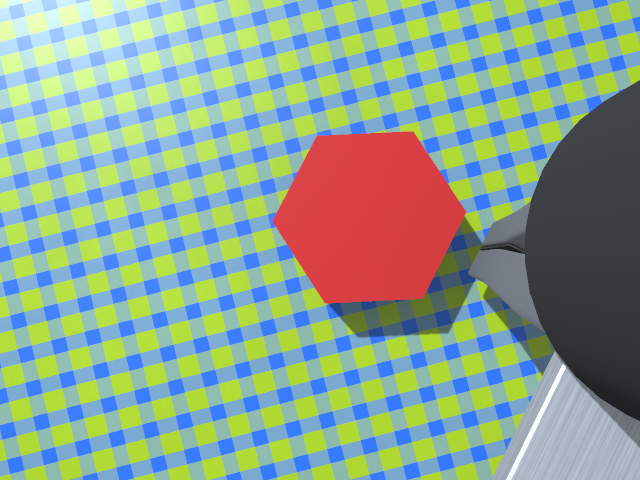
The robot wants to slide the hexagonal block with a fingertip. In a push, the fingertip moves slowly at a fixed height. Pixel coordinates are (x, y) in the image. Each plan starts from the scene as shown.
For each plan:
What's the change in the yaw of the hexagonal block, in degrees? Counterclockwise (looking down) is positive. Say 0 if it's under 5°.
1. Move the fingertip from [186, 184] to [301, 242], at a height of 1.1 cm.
12
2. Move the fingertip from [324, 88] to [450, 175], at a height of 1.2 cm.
-33
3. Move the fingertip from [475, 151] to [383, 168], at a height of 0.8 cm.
30
